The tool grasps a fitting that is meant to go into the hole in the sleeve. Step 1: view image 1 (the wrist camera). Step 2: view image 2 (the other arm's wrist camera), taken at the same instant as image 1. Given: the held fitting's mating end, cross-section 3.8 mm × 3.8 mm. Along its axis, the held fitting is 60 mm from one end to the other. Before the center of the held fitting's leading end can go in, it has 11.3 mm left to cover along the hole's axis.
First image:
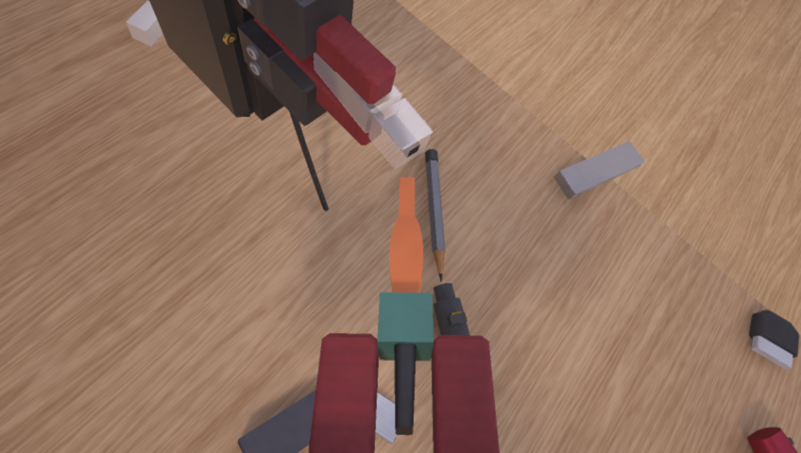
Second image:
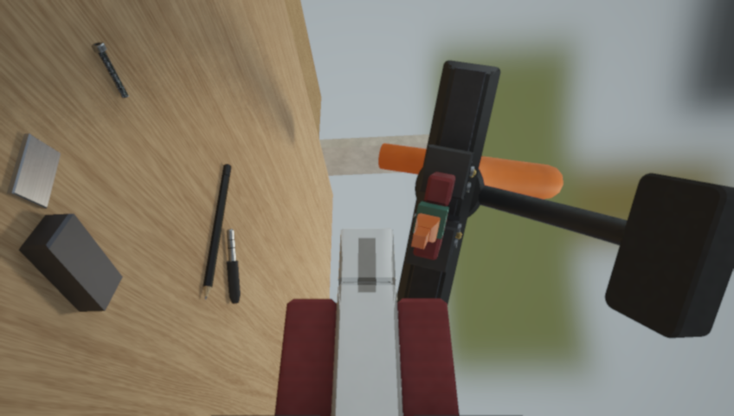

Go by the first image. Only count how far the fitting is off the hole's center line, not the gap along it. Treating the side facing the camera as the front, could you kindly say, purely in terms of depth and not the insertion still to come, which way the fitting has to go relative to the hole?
Toward the back
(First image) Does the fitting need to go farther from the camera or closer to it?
Farther from the camera, by 20.3 mm.
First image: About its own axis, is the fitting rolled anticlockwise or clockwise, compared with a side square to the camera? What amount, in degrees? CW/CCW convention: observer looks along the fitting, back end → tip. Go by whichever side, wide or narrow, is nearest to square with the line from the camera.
Hard to tell from this view: somewhere between 28 degrees clockwise and 4 degrees anticlockwise. A closer look or another angle would help.
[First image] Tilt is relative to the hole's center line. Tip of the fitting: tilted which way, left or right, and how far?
28° to the right
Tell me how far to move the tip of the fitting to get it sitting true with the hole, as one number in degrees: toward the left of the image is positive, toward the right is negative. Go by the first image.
28°
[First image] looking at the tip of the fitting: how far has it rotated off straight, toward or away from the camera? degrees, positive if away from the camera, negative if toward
+34°
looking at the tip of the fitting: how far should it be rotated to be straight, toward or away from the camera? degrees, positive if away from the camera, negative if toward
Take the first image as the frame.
-34°
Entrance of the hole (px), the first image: (413, 151)
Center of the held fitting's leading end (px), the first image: (407, 181)
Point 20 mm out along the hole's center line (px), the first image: (454, 201)
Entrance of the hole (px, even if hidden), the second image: (366, 243)
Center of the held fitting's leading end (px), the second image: (418, 241)
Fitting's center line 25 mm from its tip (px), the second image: (427, 226)
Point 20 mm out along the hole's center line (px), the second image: (366, 185)
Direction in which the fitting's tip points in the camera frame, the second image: [-0.24, 0.14, -0.96]
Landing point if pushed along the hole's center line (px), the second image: (421, 274)
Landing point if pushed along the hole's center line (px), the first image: (381, 149)
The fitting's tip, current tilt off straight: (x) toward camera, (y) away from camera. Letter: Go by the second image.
x
